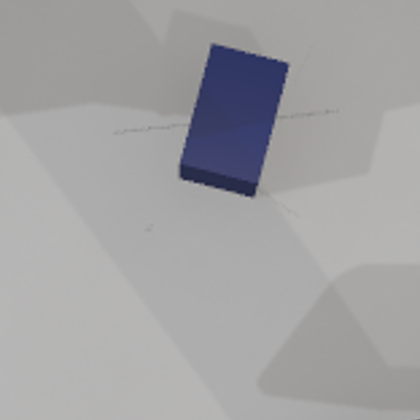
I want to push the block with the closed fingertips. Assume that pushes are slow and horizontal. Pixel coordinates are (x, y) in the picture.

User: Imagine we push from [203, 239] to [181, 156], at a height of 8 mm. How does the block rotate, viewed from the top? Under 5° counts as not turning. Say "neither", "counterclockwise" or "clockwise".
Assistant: clockwise

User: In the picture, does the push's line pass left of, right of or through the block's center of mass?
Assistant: Left of it

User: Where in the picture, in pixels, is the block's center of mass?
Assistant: [233, 121]

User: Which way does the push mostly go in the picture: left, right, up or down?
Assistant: up
